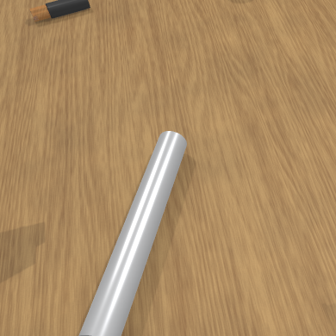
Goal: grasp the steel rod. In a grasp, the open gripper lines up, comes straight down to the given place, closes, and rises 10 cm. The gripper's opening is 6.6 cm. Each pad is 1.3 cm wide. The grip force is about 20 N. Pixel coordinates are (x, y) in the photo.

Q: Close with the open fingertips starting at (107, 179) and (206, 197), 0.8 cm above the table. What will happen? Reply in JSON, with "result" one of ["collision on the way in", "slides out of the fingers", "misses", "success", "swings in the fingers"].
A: {"result": "success"}
